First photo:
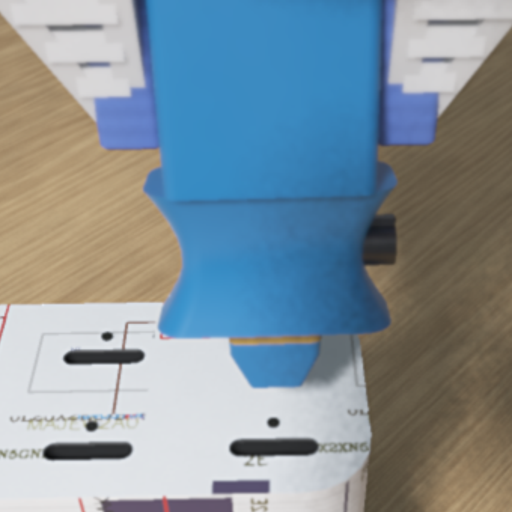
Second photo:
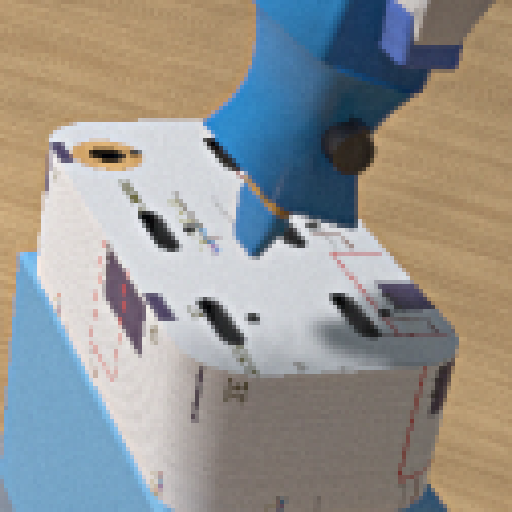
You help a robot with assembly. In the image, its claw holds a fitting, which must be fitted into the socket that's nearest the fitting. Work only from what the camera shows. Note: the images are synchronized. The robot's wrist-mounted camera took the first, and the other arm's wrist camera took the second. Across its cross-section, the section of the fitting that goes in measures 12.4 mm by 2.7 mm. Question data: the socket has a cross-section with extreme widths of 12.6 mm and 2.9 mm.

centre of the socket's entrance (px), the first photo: (273,447)
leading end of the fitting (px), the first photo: (276,384)
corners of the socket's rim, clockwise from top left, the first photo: (231,440), (315,438), (316,454), (231,455)
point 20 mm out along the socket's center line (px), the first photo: (272,347)
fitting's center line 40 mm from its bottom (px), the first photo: (267,88)
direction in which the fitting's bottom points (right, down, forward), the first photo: [0.02, 0.86, 0.50]
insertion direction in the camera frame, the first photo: [0.00, 0.70, 0.71]
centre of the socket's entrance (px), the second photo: (220,321)
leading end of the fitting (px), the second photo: (245,246)
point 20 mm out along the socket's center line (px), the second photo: (241,184)
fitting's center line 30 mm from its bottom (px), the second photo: (335,38)
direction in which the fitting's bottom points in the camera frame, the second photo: [-0.36, 0.83, 0.43]
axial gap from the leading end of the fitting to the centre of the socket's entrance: 11.3 mm
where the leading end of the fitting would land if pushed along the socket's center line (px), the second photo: (233,322)
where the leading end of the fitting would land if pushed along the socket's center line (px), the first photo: (277,438)

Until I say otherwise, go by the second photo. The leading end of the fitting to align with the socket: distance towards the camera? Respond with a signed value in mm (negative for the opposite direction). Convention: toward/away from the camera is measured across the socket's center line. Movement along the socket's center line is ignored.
0.2

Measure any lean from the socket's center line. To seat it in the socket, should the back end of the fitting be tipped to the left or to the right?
left

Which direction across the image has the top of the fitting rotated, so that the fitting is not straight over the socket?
Right

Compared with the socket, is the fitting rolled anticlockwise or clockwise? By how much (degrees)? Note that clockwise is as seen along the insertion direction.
0.0 degrees

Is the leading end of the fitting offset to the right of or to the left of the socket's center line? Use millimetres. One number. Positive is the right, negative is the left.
1.7

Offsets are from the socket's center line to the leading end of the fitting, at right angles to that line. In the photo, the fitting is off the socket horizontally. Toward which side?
The right side

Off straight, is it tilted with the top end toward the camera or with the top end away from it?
Top away

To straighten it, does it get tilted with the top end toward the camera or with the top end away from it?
Top toward
